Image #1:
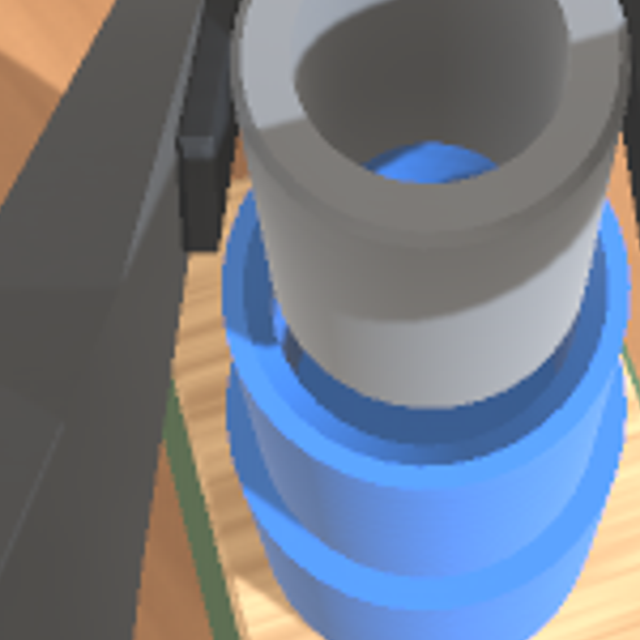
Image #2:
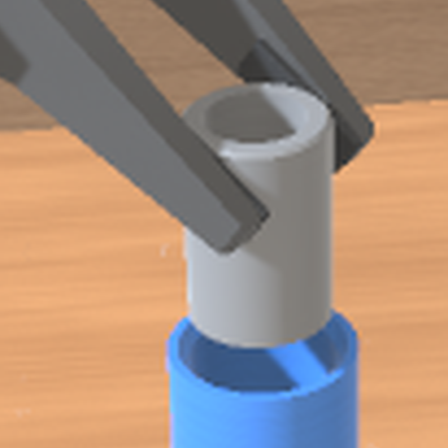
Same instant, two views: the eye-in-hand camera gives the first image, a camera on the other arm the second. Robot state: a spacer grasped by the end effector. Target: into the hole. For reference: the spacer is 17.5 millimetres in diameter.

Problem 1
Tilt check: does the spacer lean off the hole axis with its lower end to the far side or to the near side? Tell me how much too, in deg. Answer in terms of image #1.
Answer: 0°
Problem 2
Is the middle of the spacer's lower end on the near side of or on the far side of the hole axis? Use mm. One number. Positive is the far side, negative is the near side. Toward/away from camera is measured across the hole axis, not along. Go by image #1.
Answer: 0
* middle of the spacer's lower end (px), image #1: (429, 247)
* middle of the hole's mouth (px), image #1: (425, 279)
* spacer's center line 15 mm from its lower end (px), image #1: (429, 144)
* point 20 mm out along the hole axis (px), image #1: (424, 148)
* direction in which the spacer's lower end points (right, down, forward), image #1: [0.00, 0.50, 0.86]
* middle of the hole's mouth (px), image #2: (262, 344)
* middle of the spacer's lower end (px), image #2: (260, 307)
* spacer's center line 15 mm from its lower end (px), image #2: (257, 199)
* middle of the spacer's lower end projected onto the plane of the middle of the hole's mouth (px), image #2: (261, 345)
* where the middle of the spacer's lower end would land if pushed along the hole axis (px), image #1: (429, 279)
